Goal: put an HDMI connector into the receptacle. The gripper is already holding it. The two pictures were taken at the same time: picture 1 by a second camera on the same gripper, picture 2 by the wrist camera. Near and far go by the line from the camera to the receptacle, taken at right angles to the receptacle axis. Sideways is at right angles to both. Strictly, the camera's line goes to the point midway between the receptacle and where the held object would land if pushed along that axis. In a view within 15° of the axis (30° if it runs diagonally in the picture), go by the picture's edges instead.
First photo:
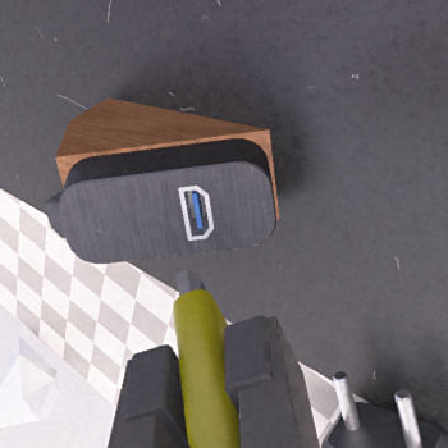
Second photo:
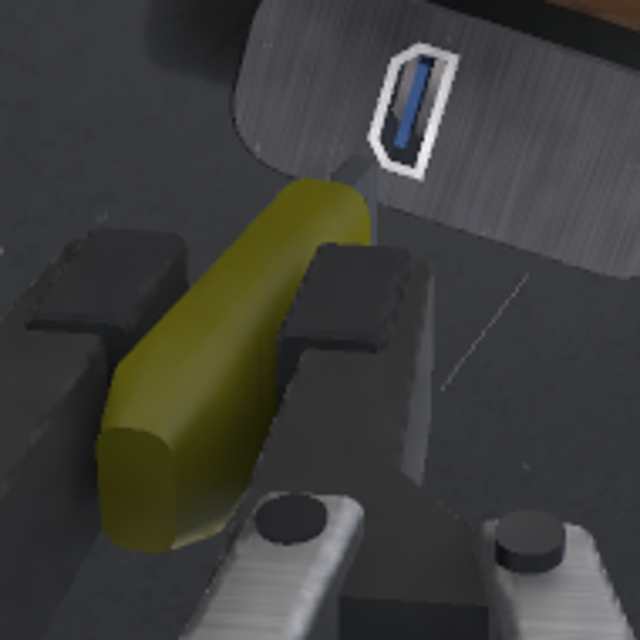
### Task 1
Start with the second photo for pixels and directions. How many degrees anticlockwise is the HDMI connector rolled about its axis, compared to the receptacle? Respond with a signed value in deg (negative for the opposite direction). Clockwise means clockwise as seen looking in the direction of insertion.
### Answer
14.8

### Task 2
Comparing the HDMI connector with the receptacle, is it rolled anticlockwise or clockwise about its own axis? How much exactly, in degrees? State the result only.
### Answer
14.8 degrees anticlockwise

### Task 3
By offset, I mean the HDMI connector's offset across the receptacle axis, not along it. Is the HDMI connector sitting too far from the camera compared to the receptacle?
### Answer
No

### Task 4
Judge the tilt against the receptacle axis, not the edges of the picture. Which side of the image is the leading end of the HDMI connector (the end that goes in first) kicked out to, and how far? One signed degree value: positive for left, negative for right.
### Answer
-6.6°

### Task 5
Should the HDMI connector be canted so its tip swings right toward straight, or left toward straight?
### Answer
Left

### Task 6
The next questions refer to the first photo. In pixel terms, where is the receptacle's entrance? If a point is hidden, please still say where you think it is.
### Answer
(197, 213)

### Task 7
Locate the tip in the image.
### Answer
(197, 291)

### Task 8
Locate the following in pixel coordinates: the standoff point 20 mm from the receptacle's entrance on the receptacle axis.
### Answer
(196, 259)

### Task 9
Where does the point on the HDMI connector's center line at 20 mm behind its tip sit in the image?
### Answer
(207, 354)

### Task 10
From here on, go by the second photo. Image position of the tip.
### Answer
(356, 217)

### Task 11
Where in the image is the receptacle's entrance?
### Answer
(410, 108)

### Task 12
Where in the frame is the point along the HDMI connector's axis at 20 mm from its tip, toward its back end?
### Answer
(284, 306)

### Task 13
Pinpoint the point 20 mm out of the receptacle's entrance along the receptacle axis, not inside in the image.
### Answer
(376, 178)

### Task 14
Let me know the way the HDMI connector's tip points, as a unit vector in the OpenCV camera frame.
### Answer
[0.17, -0.34, 0.93]

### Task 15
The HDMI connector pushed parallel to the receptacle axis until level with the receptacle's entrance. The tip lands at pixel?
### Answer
(412, 103)

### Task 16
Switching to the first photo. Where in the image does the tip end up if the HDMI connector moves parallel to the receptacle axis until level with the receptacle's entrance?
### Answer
(197, 215)

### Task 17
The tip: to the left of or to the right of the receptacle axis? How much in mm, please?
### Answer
0 mm

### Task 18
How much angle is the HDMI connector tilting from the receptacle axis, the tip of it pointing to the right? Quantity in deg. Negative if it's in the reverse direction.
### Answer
-6.6

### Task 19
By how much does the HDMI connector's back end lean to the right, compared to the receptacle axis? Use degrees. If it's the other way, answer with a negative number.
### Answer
6.6
